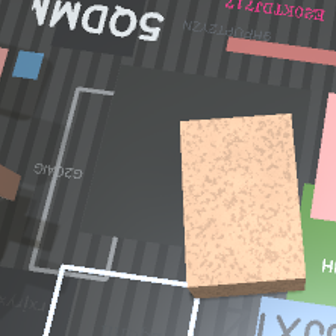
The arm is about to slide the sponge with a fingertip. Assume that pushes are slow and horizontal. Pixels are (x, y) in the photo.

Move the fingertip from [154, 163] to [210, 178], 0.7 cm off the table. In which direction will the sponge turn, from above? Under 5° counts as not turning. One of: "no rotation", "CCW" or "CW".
CW
